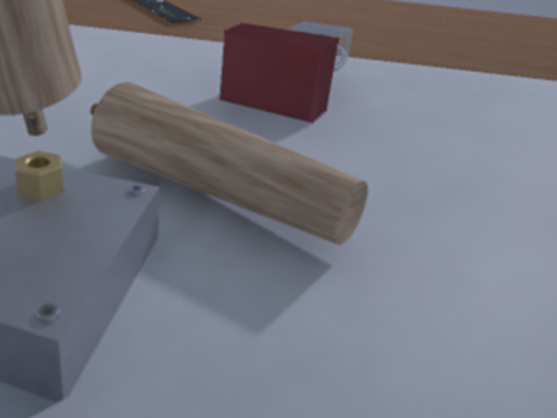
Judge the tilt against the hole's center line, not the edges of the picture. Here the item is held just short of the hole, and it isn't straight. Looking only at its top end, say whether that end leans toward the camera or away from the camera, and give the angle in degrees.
Toward the camera, 7°
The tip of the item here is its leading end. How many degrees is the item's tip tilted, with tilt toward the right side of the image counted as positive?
9°
